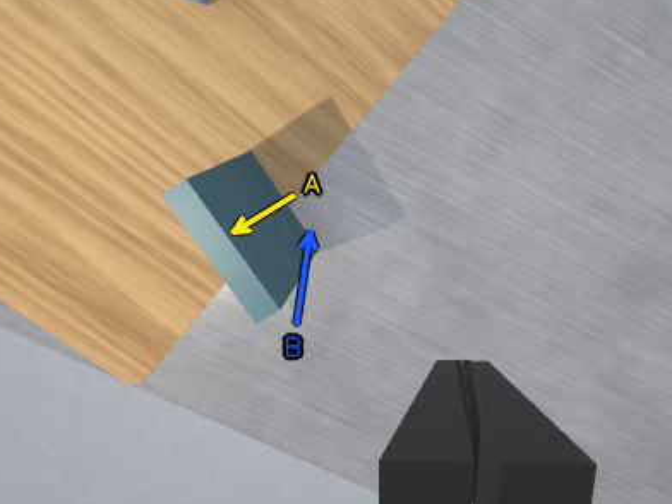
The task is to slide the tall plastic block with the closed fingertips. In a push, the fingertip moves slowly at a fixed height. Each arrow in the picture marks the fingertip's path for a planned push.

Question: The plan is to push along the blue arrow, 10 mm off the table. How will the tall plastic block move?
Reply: It slides, and turns counterclockwise by about 35° (seen from above).
